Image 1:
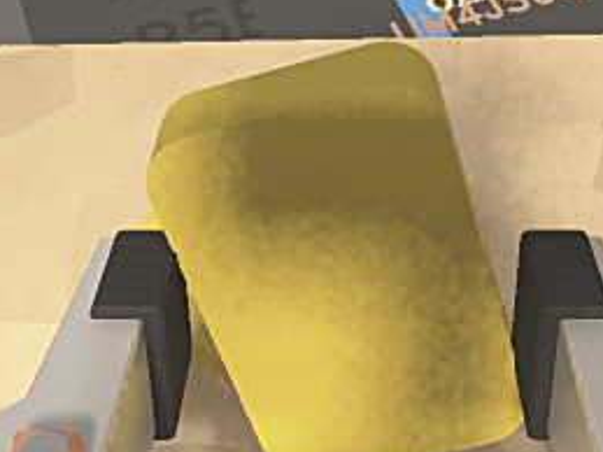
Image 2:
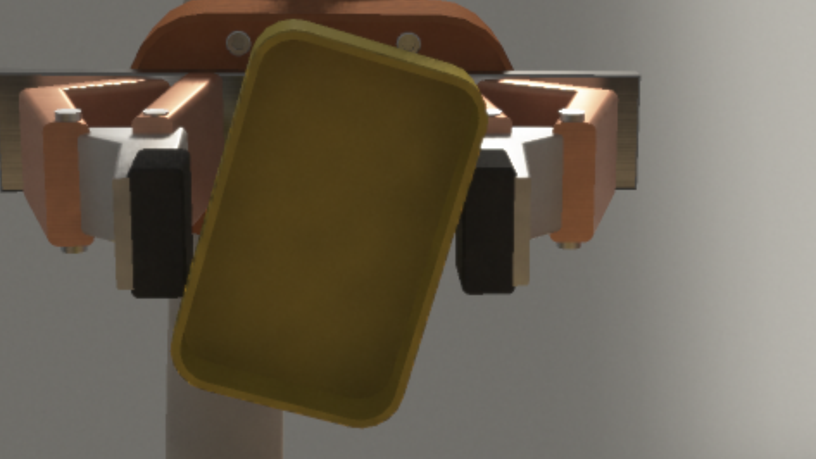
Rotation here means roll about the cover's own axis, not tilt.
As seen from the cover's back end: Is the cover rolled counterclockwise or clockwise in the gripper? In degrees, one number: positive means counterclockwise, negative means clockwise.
16
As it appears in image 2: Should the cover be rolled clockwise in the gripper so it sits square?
No
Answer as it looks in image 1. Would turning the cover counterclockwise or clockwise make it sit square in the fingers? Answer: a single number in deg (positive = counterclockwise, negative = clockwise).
-16
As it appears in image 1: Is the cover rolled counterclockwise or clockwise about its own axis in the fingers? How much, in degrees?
16° counterclockwise
